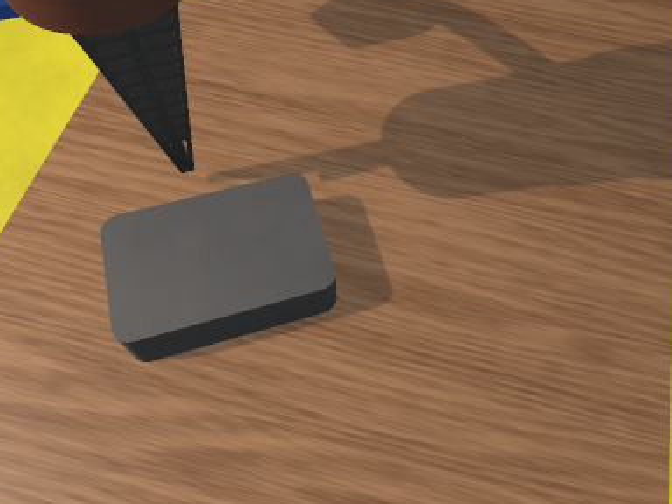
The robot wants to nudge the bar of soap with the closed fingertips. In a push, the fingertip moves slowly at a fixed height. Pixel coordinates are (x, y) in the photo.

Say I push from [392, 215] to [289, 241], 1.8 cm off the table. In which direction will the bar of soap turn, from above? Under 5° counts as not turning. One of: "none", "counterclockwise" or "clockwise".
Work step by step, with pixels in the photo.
In the photo, it goes mostly left.
The center of mass is at [222, 264]. Projected to the push's height, it's at [219, 259].
The push's line passes through the center of mass.
Pushing left, through the center of mass, slides it with almost no turn.
Answer: none
